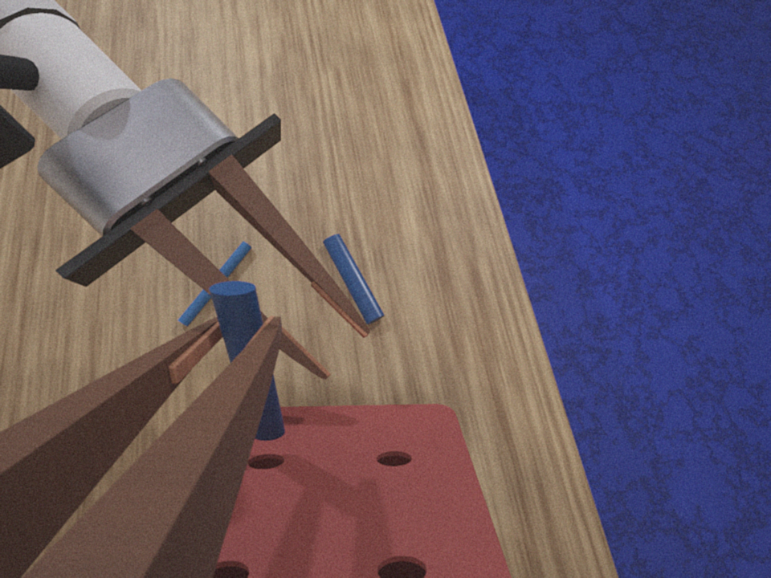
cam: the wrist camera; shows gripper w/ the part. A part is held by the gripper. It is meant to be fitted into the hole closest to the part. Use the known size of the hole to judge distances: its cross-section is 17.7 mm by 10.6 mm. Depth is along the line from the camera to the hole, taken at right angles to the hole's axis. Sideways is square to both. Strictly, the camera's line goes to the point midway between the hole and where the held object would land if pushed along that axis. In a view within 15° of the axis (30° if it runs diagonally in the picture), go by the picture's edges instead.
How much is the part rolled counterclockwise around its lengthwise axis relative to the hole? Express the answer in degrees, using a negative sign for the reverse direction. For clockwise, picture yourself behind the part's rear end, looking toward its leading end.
-1.3
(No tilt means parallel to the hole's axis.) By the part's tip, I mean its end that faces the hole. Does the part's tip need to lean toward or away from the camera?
It needs to lean toward the camera.
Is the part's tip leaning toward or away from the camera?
It's leaning away from the camera.
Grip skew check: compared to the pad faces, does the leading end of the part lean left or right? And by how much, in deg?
left, 0.8°
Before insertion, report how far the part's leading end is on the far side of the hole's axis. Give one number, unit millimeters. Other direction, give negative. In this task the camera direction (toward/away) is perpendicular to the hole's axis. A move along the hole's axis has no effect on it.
0
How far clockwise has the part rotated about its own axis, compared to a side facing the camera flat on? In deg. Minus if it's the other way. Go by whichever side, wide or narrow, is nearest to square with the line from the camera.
+24.8
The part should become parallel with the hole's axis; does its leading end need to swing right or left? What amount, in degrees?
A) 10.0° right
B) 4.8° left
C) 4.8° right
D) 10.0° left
B
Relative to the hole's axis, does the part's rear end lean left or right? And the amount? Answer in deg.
left, 4.8°
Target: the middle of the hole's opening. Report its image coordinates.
[266, 461]
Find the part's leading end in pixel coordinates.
[267, 432]
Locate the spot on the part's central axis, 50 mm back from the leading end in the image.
[249, 355]
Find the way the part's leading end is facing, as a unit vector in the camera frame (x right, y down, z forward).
[-0.01, 0.83, 0.55]
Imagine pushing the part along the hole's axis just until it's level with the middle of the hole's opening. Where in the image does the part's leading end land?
[270, 460]
